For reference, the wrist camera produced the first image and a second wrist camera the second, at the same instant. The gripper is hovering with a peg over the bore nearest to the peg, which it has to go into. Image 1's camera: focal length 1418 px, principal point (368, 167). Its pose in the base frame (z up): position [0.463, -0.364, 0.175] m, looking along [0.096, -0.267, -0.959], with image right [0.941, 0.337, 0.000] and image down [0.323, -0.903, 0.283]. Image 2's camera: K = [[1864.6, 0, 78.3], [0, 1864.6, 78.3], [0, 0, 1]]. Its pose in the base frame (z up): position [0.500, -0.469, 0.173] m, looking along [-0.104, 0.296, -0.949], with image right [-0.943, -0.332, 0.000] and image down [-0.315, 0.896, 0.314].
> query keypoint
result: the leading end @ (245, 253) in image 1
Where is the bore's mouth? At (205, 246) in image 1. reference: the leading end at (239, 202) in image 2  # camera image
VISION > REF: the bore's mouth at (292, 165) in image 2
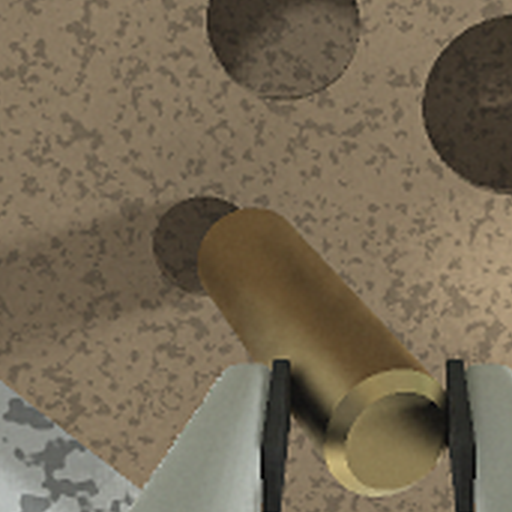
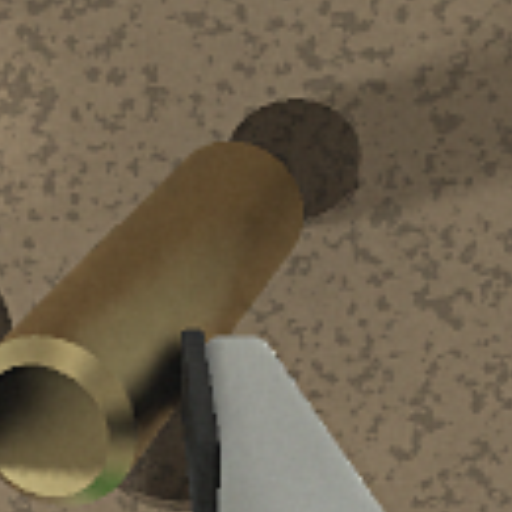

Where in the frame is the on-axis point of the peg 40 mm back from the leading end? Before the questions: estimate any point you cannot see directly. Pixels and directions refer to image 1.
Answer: (379, 419)
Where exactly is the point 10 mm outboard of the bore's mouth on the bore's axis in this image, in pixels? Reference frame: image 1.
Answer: (195, 278)
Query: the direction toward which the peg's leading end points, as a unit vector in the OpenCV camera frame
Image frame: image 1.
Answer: [-0.36, -0.30, 0.89]
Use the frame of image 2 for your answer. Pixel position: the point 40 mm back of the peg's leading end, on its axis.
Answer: (64, 404)
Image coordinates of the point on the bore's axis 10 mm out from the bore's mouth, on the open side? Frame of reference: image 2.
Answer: (306, 209)
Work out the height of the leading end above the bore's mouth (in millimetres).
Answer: 5.6 mm
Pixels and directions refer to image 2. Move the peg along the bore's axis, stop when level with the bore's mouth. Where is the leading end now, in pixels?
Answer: (234, 178)
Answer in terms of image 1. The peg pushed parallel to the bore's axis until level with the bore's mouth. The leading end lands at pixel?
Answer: (249, 236)
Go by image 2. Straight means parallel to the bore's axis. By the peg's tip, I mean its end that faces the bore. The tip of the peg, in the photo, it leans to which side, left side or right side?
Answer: right
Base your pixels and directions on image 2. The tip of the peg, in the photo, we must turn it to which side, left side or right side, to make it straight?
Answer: left
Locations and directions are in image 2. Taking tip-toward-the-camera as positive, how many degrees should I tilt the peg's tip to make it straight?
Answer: 7.6 degrees
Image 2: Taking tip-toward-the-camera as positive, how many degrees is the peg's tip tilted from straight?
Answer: -7.6 degrees
